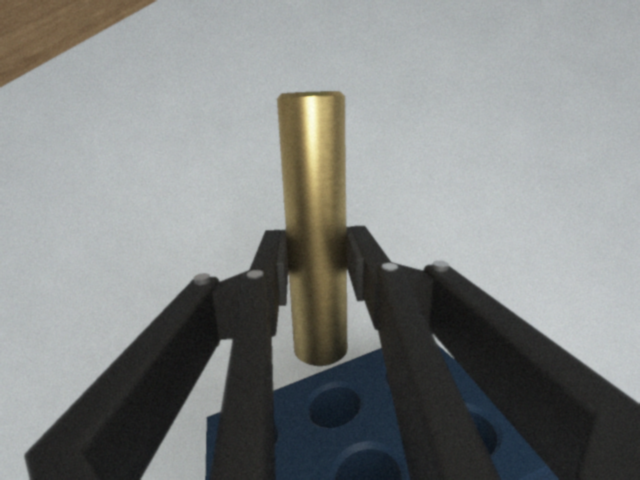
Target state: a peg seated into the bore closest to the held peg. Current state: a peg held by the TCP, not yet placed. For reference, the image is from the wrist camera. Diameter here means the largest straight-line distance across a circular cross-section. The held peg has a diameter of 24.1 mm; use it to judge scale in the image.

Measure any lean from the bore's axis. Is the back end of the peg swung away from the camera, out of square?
No

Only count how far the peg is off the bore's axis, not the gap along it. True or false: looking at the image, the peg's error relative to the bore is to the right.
True

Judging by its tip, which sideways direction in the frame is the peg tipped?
Left

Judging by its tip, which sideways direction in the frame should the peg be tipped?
Right
